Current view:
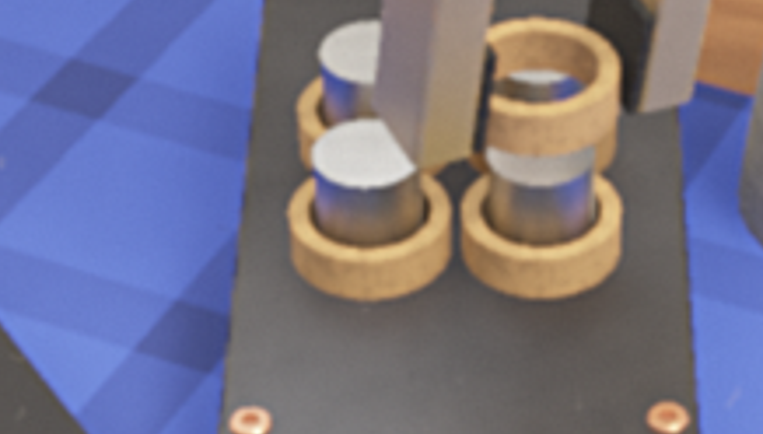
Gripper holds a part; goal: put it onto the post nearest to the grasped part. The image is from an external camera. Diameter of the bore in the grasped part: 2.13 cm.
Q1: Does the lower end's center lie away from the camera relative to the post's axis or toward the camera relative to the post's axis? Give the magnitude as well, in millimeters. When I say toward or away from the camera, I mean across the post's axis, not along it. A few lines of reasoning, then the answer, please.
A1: Lower end at (537, 108), post at (541, 152)
Gap along the axis ≈ 8.5 mm
Pushed straight on, it lands at (537, 148)
Its miss has a component of 4.4 px away from the camera
Scale that way ≈ 3.58 px/mm
Offset = 4.4 / 3.58 = 1.2 mm
=> Away, 1.2 mm
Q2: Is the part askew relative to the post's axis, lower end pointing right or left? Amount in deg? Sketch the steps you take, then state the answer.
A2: Lower end at (537, 108)
10 mm back along its center line: (537, 60)
If it were straight, that would be at (537, 60)
The difference has a component of 0.0 px left
At about 6.01 px/mm, that's 0.0 / 6.01 = 0.0 mm
Its top leans asin(0.0 / 10) = 0° that way
=> 0°
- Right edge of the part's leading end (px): (617, 108)
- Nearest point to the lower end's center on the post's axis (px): (541, 112)
